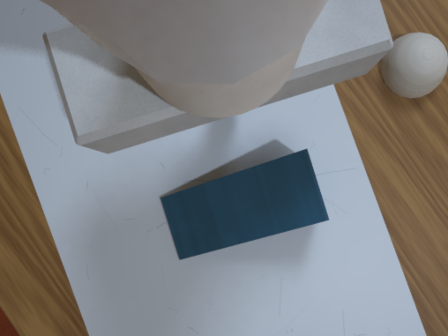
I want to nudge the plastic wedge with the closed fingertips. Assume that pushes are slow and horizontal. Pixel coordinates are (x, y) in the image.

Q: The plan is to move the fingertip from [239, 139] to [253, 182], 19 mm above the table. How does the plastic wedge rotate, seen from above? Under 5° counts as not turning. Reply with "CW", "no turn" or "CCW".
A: no turn
